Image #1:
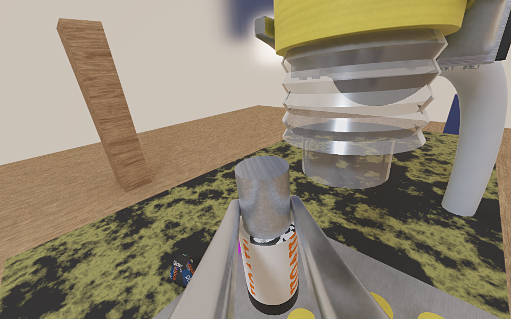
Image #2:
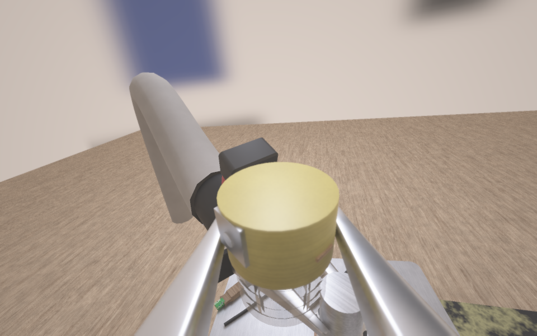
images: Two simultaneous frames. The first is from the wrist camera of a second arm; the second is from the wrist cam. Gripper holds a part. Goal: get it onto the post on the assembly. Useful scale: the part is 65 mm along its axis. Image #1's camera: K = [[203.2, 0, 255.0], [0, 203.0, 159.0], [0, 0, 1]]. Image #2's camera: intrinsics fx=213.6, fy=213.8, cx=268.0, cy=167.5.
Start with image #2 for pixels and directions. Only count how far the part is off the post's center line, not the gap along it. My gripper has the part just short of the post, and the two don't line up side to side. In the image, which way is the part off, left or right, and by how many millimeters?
Left, 30.4 mm
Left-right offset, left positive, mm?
30.4 mm
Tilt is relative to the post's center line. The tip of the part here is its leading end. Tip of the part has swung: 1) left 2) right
1
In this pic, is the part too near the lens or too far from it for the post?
Too near
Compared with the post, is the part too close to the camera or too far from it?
Too close
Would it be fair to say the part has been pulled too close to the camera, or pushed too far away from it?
pulled
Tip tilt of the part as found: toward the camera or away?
As found, the tip is tilted 3° away from the camera.
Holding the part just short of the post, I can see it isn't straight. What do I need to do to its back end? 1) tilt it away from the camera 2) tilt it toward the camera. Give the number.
1
